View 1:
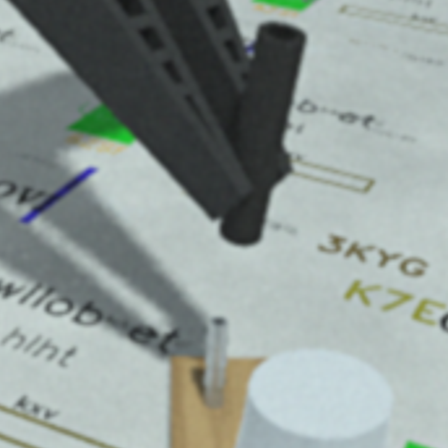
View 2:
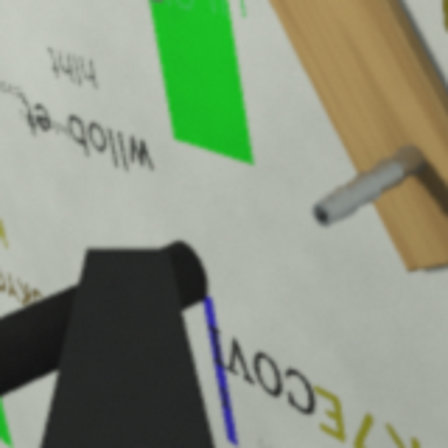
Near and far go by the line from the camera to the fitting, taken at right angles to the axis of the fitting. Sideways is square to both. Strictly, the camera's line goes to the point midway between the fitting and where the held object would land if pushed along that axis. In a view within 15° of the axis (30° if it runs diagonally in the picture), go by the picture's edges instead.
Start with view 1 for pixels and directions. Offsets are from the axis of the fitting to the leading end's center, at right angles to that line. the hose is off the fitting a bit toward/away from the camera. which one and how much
toward, 2 mm
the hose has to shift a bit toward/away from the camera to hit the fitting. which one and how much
away, 2 mm
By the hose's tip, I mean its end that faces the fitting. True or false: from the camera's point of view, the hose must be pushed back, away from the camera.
True
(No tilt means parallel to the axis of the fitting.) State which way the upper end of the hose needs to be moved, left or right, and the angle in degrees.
Left, 6 degrees
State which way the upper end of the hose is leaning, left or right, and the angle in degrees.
Right, 6 degrees
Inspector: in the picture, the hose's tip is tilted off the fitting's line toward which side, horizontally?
Left
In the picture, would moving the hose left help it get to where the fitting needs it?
Yes
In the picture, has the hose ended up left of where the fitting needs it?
No
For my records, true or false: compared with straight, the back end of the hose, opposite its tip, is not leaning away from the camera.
True
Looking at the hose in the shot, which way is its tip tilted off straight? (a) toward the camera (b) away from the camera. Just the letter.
b
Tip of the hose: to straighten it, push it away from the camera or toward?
Toward
